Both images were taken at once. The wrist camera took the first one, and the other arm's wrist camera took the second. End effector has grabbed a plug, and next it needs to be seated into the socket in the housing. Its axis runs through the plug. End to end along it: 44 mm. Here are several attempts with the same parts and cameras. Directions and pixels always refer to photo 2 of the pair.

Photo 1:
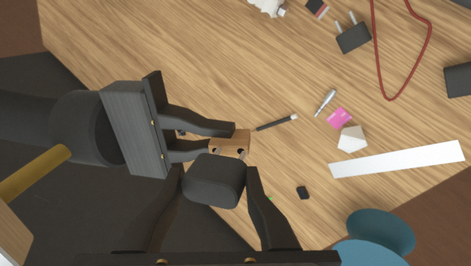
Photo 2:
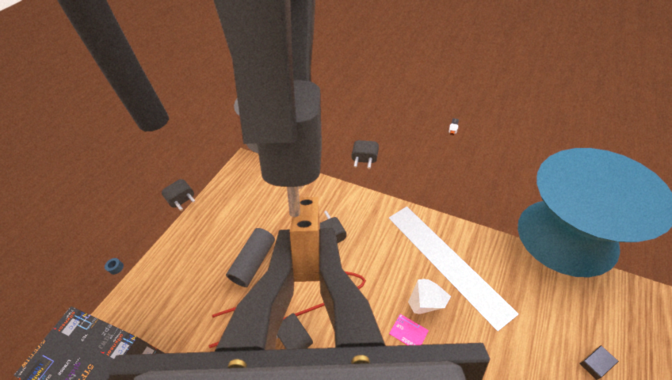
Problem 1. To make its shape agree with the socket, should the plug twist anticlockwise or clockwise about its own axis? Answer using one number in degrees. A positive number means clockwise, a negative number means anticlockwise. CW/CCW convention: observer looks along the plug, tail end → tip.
-2
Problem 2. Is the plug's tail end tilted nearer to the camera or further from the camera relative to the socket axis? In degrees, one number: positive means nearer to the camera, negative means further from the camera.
11
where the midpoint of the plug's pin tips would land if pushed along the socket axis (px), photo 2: (297, 208)
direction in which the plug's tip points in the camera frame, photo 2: [0.01, 0.80, 0.60]

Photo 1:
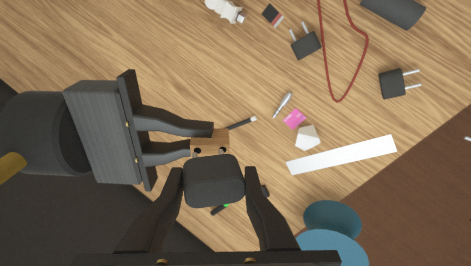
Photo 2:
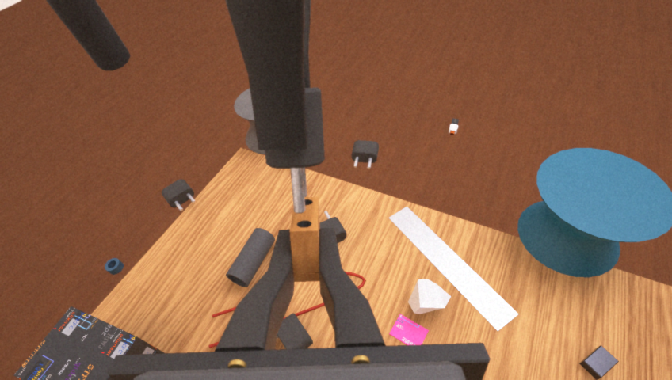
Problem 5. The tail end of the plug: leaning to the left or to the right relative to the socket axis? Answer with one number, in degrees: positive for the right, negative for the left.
-1
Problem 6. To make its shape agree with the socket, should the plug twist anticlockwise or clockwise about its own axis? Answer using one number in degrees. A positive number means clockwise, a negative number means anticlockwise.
1
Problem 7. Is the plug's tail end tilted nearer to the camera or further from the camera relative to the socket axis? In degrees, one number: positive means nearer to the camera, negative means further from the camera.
-8
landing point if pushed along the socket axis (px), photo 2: (301, 214)
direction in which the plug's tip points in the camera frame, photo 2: [0.05, 0.95, 0.31]
